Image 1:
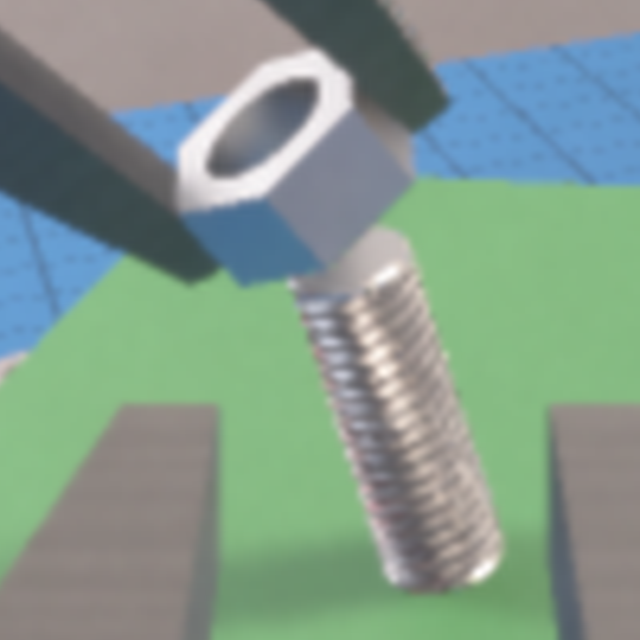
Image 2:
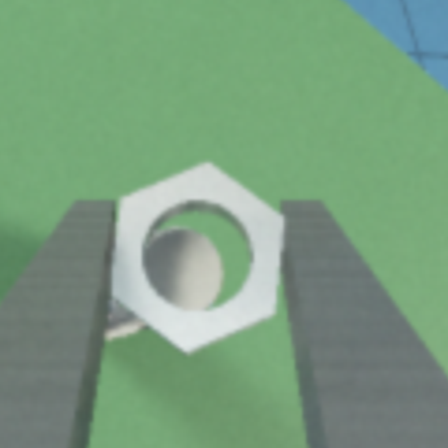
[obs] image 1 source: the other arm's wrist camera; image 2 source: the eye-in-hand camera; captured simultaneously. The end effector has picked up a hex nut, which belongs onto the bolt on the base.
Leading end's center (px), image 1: x=329, y=204
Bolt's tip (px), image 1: x=347, y=259
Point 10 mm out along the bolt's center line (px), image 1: x=311, y=148
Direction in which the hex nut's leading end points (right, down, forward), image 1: [0.58, 0.71, 0.40]
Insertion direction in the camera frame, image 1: [0.27, 0.87, 0.41]
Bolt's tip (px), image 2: x=181, y=271
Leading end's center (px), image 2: x=197, y=264
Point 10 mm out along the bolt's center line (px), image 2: x=215, y=260
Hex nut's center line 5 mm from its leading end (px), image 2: x=197, y=259
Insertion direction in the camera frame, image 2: [-0.34, 0.28, 0.90]
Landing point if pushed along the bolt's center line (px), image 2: x=181, y=269
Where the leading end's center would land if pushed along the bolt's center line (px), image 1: x=347, y=258
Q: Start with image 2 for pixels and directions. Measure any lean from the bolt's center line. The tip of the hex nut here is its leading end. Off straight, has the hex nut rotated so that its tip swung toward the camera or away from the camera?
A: Away from the camera
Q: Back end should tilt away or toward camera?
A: away
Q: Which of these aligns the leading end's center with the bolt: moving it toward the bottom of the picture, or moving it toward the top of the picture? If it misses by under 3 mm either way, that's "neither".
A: neither
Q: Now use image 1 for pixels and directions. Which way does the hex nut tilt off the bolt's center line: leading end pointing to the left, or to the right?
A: Right
